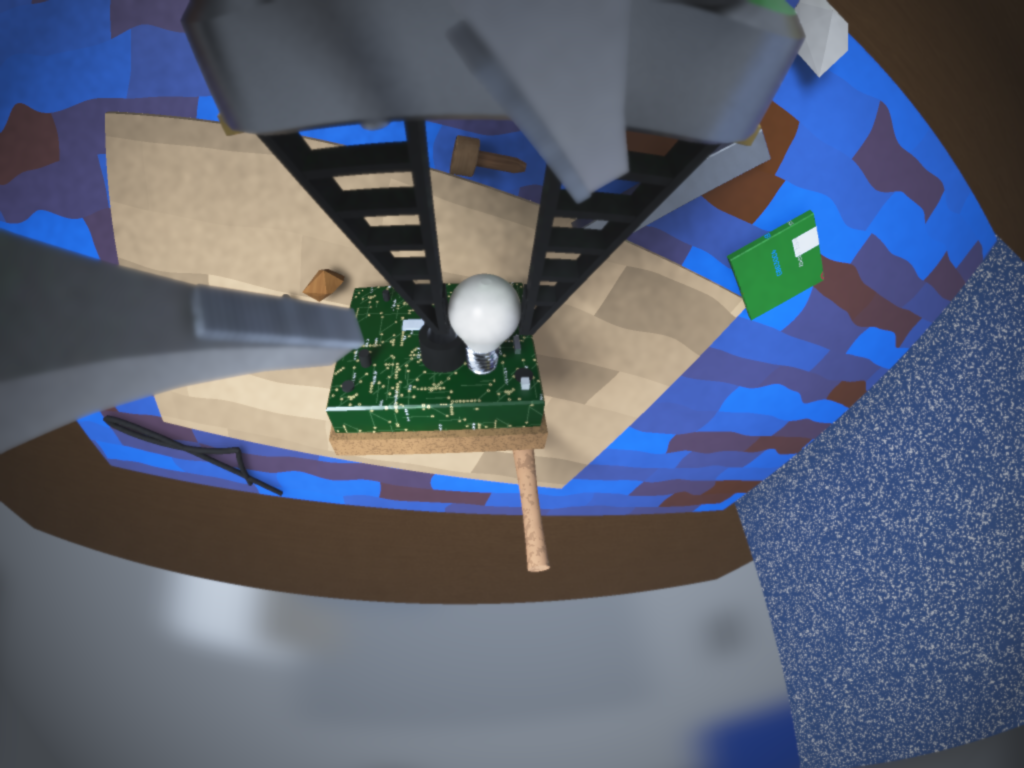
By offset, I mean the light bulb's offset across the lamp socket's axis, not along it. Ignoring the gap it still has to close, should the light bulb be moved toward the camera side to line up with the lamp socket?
No
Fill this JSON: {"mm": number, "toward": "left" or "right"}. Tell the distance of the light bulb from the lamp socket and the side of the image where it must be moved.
{"mm": 15, "toward": "left"}
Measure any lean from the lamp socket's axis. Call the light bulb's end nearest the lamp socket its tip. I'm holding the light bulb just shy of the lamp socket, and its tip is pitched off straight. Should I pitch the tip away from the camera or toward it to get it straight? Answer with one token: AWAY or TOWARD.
TOWARD
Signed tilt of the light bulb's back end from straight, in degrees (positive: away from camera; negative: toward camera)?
-2°
